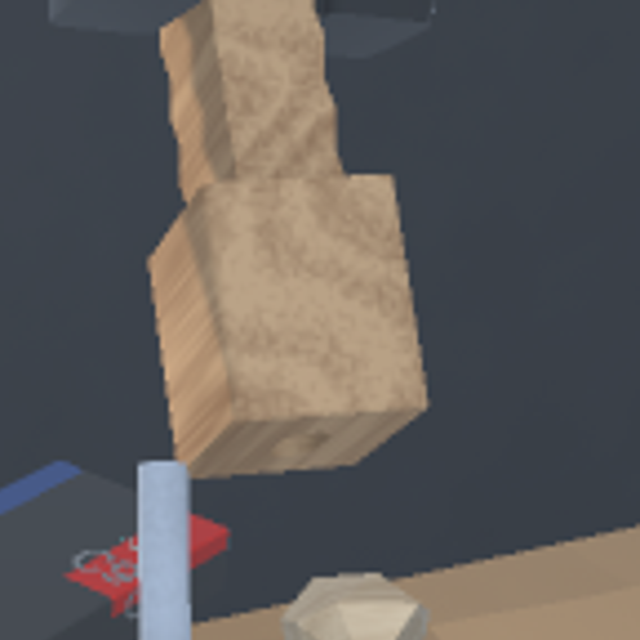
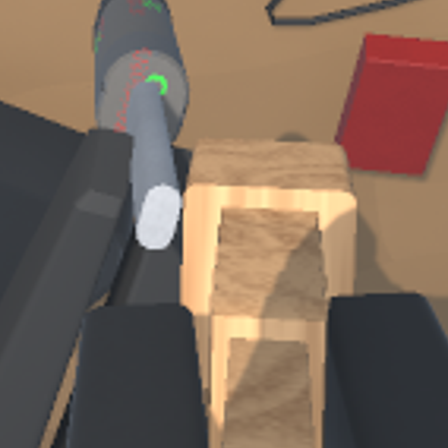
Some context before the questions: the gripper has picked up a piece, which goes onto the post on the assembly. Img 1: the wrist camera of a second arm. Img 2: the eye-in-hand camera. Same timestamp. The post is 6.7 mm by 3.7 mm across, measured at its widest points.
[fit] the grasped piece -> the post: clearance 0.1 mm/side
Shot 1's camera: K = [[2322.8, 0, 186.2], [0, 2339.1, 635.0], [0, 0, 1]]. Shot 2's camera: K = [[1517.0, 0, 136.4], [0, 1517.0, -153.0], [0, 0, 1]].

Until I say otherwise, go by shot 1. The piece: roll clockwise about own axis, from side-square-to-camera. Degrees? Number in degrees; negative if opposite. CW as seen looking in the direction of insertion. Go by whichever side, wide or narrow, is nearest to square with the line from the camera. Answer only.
-19
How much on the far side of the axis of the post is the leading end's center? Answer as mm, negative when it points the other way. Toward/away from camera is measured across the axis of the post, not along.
+2.5
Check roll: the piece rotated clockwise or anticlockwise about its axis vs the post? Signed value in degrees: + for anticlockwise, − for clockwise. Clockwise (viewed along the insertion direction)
+14
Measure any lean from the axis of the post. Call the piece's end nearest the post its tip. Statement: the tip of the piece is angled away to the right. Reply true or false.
true
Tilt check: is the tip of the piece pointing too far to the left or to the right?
right
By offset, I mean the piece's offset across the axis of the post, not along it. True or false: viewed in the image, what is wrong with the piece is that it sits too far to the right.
True
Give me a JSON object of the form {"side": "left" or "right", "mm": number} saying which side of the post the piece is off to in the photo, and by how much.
{"side": "right", "mm": 10.4}
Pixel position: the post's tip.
(162, 471)
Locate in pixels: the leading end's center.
(300, 444)
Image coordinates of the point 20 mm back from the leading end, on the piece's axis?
(261, 190)
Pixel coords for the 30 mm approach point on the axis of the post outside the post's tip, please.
(156, 83)
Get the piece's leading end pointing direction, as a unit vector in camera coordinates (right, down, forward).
[0.14, 0.98, -0.14]
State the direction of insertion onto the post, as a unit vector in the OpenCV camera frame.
[0.02, 0.99, -0.14]
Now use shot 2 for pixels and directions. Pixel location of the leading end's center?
(267, 230)
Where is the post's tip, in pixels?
(159, 217)
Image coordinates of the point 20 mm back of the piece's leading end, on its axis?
(267, 299)
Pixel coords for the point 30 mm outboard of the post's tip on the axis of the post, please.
(176, 336)
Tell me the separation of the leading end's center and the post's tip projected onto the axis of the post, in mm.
2.3
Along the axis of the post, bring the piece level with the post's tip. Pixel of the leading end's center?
(264, 222)
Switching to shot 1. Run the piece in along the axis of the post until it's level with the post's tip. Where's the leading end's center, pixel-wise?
(300, 475)
